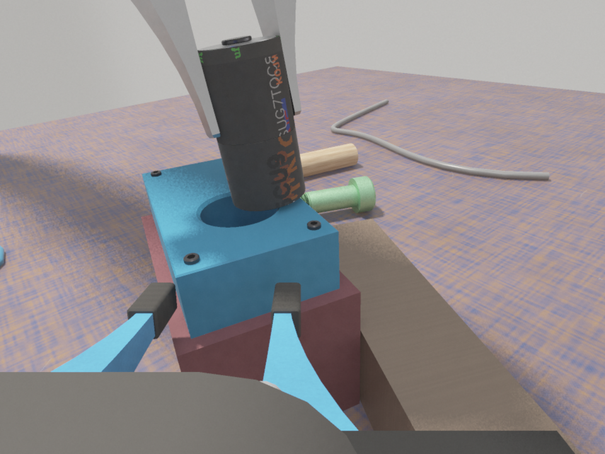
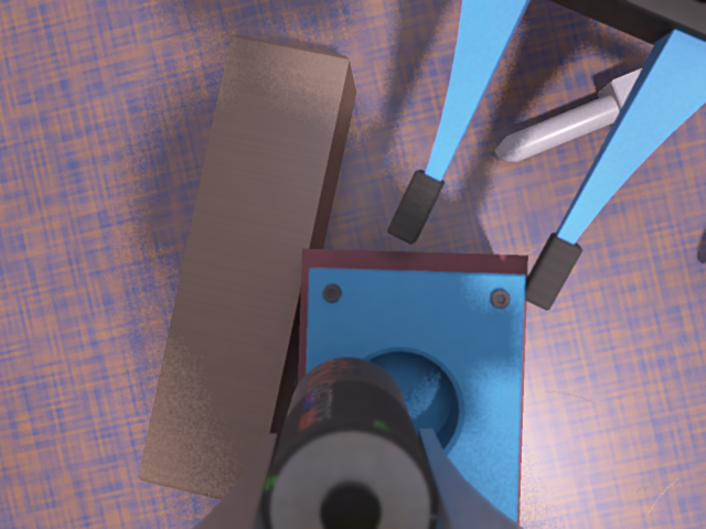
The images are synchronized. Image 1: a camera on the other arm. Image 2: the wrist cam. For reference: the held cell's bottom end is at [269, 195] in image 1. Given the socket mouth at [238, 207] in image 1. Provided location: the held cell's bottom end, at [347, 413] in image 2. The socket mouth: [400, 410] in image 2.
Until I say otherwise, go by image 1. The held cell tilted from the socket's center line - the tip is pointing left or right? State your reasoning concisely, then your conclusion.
Tip at [269, 195]
50 mm back along its center line: [237, 42]
If it were straight, that would be at [252, 41]
The difference has a component of 15.8 px left
At about 3.38 px/mm, that's 15.8 / 3.38 = 4.7 mm
Its rear end leans asin(4.7 / 50) = 5° that way, so its tip points right
Answer: right
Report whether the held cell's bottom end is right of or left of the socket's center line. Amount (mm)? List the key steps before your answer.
Tip at [269, 195], socket at [238, 207]
Gap along the axis ≈ 1.3 mm
Pushed straight in, it lands at [269, 198]
Its miss has a component of 31.9 px right
Scale that way ≈ 2.88 px/mm
Offset = 31.9 / 2.88 = 11.1 mm
Answer: right, 11.1 mm
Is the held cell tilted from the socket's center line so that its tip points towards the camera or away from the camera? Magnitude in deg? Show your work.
If it were straight, the held cell would be seen about 66° from end-on
It's seen about 67° from end-on
Its rear end leans 67 - 66 = 1° away from the camera, so its tip points towards the camera
Answer: towards, 1°
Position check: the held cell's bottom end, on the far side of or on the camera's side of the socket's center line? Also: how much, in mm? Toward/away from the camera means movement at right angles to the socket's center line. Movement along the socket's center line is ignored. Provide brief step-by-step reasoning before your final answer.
Image 1: tip at [269, 195], socket at [238, 207]
Image 2: tip at [347, 413], socket at [400, 410]
Let g be the gap along the axis, d the offset away from image 1's camera, and s the offset to the right in image 1
s ≈ 11.1 mm
In image 1 it looks 2.7 mm out along the axis: 0.91 g + 0.42 d - 0.02 s = 2.7
In image 2 it looks 0.4 mm out along the axis: 0.22 g + 0.92 d - 0.33 s = 0.4
Solving: g = 1.3 mm, d = 4.1 mm
Answer: far side, 4.1 mm
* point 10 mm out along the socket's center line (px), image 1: [234, 180]
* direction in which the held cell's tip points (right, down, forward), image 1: [0.16, 0.87, 0.47]
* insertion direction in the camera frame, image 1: [0.06, 0.87, 0.48]
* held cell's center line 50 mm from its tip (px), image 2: [350, 510]
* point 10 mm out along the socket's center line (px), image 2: [400, 421]
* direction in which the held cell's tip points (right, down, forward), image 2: [-0.02, -0.06, 1.00]
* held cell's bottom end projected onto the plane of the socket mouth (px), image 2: [348, 412]
